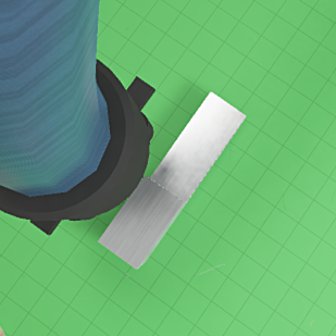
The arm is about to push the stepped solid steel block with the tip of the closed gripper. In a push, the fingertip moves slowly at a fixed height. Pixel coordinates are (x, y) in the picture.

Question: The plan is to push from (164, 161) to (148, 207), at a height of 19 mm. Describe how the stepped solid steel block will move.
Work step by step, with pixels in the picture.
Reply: In the picture, it goes mostly down.
The center of mass is at (163, 195).
The push's line passes left of the center of mass.
Pushing down, left of the center of mass, turns it counterclockwise.
Answer: It slides, and turns counterclockwise by about 5° (seen from above).
